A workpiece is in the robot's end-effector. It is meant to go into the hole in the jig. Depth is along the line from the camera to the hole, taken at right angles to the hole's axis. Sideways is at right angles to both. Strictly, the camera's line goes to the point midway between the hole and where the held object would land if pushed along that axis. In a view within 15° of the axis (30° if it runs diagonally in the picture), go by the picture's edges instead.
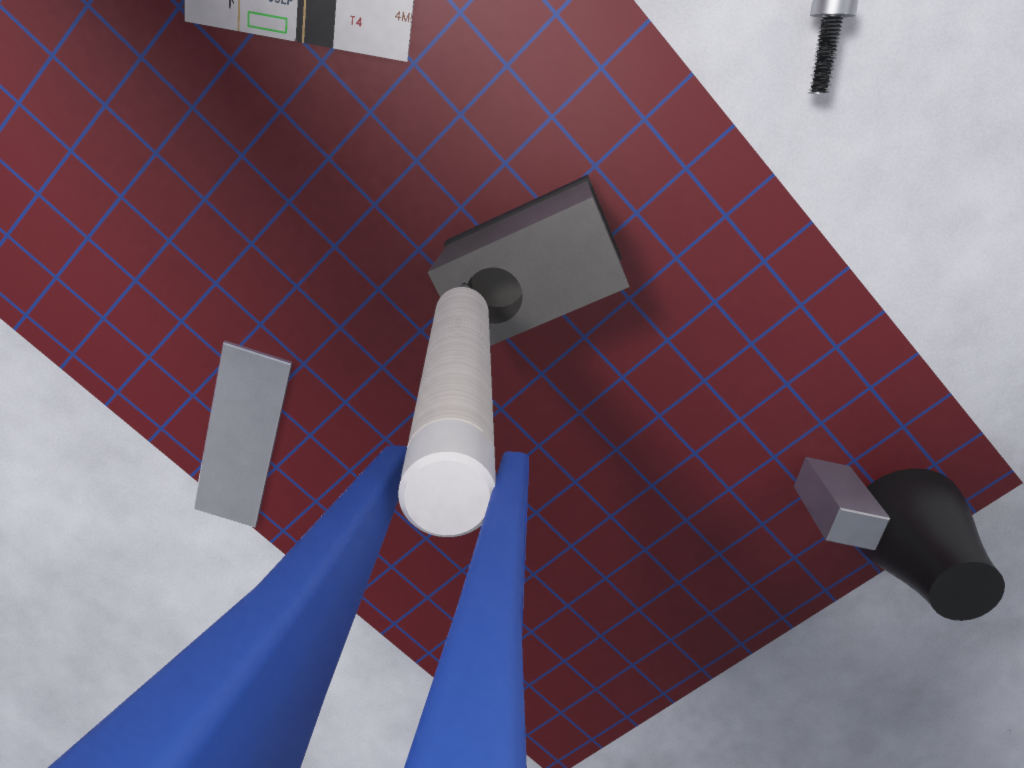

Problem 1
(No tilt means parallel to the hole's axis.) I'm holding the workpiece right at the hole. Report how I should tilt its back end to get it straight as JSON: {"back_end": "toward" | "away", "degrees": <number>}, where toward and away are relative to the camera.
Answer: {"back_end": "away", "degrees": 3}
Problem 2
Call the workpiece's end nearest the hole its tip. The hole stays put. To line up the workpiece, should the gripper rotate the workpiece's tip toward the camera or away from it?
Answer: Rotate the tip 3° toward the camera.
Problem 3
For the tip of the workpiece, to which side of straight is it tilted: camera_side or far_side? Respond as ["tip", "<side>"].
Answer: ["tip", "far_side"]
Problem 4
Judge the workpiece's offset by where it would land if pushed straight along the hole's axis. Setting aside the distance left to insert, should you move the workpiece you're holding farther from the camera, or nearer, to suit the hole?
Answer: Farther
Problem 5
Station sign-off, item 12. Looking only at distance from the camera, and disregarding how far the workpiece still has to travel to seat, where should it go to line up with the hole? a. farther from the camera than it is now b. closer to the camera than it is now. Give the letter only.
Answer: a
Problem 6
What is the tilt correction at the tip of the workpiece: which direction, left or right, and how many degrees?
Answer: Right, 5°
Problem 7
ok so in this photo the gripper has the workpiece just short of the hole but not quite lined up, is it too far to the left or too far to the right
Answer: too far to the left
